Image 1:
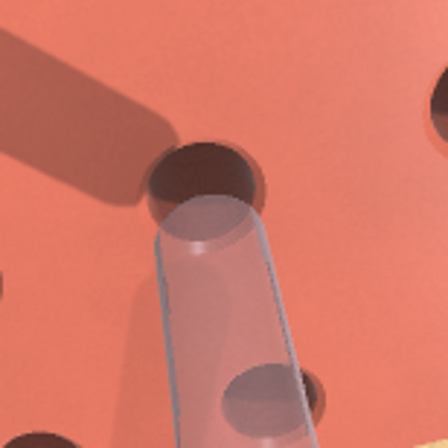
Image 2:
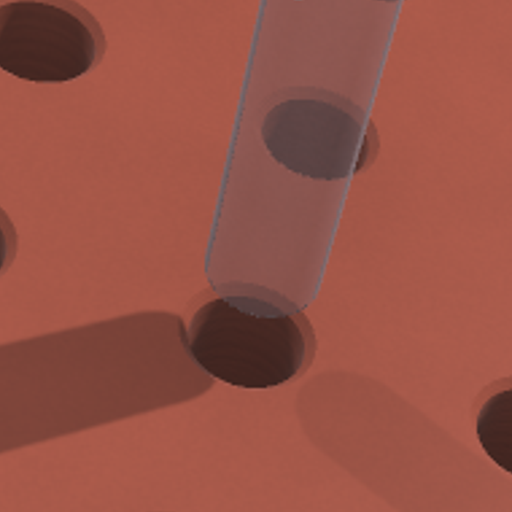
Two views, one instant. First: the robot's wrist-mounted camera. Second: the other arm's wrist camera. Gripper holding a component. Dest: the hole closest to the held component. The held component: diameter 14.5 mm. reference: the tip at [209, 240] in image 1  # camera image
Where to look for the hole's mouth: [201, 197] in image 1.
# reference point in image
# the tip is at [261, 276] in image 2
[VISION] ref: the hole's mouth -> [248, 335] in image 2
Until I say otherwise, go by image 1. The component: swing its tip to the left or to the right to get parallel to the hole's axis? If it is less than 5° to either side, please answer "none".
none
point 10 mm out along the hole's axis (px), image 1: [207, 235]
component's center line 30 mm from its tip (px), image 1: [233, 379]
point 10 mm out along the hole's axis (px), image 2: [260, 286]
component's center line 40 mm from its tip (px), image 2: [320, 43]
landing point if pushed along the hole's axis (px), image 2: [246, 334]
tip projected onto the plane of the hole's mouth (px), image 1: [201, 196]
